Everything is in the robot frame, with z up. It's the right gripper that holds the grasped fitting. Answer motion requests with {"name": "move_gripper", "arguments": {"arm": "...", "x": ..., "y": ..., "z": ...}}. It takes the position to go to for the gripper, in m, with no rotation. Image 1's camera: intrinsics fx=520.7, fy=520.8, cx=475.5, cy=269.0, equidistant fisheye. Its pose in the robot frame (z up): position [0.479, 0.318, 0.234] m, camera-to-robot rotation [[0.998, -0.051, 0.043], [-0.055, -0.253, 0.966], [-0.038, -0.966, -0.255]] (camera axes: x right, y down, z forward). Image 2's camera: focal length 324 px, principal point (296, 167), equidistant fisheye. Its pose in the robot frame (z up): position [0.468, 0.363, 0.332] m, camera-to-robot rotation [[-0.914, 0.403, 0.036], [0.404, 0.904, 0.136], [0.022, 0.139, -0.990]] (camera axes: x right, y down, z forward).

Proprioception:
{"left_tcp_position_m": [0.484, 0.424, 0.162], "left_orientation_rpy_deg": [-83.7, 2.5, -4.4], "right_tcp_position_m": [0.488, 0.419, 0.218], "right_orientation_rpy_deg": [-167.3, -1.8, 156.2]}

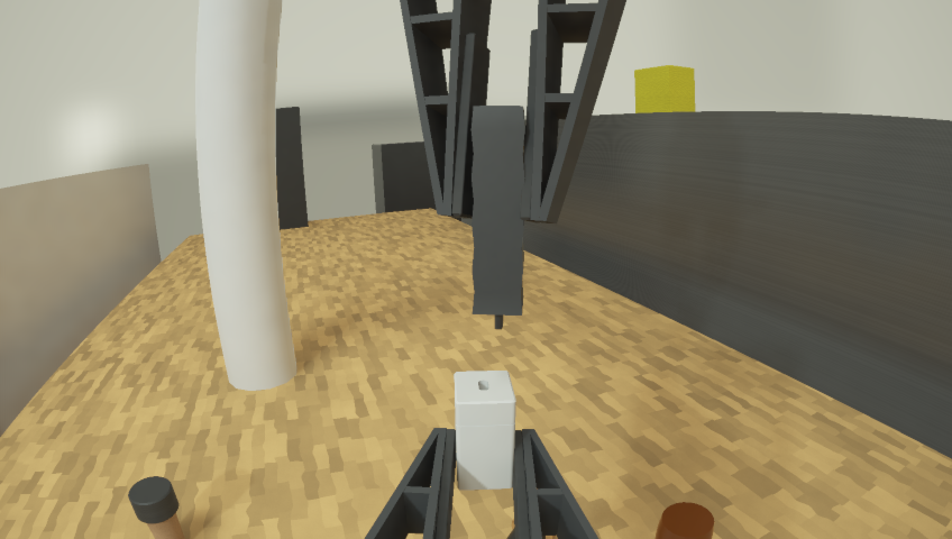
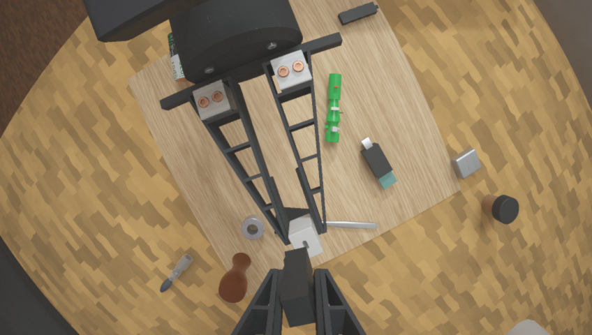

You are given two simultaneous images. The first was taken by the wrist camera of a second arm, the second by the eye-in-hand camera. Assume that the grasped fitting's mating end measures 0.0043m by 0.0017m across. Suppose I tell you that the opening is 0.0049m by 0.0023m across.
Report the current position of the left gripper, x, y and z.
[0.484, 0.424, 0.162]
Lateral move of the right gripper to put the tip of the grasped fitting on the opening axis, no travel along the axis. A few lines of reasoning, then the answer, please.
Now at [0.488, 0.419, 0.218]
Move by [-0.003, 0.001, 0.000]
x: 0.488 - 0.003 = 0.485
y: 0.419 + 0.001 = 0.420
z: 0.218 + 0.000 = 0.218
=> {"name": "move_gripper", "arguments": {"arm": "right", "x": 0.485, "y": 0.420, "z": 0.218}}
